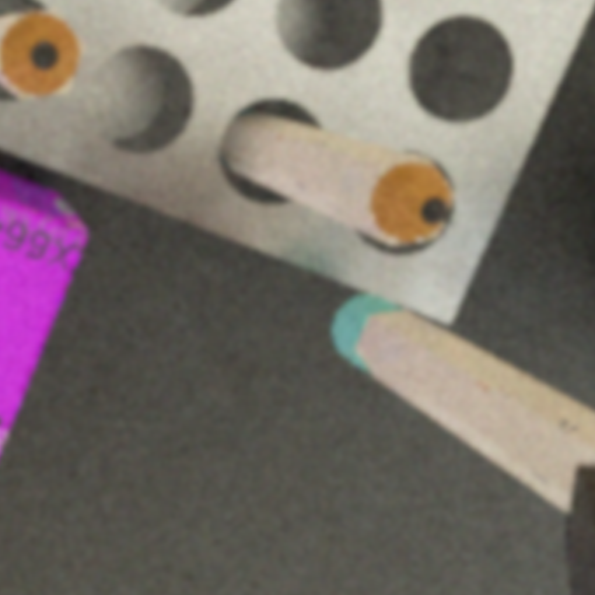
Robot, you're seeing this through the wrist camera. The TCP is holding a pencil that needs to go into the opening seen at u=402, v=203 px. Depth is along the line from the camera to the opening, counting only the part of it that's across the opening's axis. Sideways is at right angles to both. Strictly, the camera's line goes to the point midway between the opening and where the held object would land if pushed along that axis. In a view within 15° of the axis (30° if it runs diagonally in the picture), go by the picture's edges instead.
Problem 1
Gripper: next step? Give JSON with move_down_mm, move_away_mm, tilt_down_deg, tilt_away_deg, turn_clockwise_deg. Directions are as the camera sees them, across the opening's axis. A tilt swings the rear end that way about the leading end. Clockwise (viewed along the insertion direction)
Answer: {"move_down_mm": -16.0, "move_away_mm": 0.5, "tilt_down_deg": 1, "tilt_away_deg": -2, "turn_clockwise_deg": 0}
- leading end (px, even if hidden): (365, 327)
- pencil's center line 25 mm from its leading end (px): (430, 368)
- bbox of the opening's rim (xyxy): [349, 149, 455, 256]
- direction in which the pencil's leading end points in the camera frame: [-0.06, -0.20, 0.98]
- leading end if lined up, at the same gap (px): (433, 215)
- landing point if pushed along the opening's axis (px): (338, 309)
